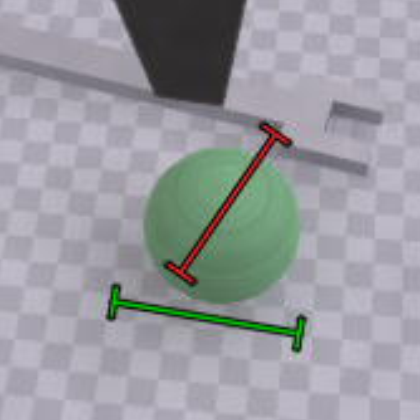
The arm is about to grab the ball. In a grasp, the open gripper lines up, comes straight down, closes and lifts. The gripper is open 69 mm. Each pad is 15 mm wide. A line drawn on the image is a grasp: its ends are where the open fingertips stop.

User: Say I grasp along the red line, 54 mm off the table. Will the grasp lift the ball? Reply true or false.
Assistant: false
